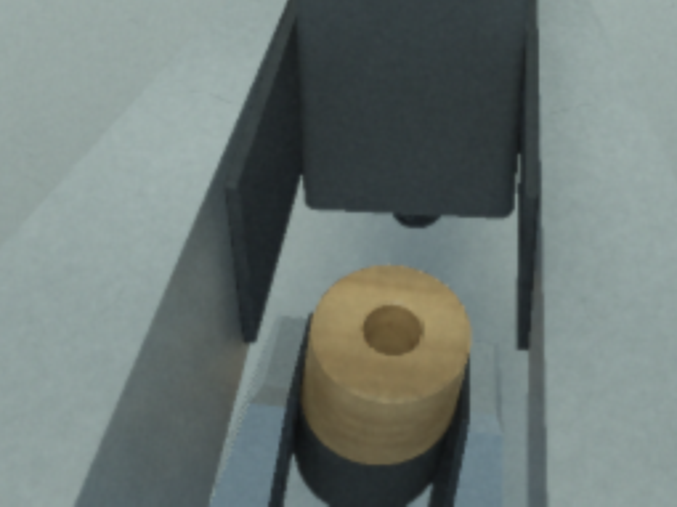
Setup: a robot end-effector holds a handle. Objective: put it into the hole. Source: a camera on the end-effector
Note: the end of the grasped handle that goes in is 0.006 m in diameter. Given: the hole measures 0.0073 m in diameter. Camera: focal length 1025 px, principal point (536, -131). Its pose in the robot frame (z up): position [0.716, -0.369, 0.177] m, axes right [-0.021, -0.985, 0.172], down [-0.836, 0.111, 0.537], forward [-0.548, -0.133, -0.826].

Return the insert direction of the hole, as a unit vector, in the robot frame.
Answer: [-0.97, 0.24, 0.07]
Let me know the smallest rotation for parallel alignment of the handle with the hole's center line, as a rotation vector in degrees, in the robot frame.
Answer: [0, 1, -8]
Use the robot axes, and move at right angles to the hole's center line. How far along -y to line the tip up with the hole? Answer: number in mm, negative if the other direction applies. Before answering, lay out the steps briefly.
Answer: Move right ≈ 0.0 mm, along [-0.21, -0.95, 0.24]
Move to the far side ≈ 1.8 mm, along [-0.13, -0.22, -0.97]
y: 0.0 × -0.95 + 1.8 × -0.22 = -0.4 mm
Answer: 0.4
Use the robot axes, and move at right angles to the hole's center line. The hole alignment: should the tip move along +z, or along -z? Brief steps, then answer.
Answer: Move right ≈ 0.0 mm, along [-0.21, -0.95, 0.24]
Move to the far side ≈ 1.8 mm, along [-0.13, -0.22, -0.97]
z: 0.0 × 0.24 + 1.8 × -0.97 = -1.7 mm
Answer: -z
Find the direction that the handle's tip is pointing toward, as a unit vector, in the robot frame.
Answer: [-0.99, 0.10, 0.05]
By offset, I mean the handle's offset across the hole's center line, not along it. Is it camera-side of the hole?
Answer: Yes.
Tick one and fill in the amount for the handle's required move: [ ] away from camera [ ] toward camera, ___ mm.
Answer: Away from camera, 1.8 mm
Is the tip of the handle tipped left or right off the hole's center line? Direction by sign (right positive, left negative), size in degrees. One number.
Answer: 8
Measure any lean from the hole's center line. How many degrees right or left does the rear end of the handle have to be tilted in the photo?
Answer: 8° right.
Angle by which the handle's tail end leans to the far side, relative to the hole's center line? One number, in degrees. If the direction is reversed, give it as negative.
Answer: -3
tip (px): (417, 209)
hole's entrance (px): (392, 327)
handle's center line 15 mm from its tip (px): (419, 108)
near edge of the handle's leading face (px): (413, 229)
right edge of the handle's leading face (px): (443, 211)
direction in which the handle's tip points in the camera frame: [-0.07, 0.87, 0.49]
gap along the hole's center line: 21.6 mm
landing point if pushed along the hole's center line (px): (390, 339)
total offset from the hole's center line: 1.8 mm
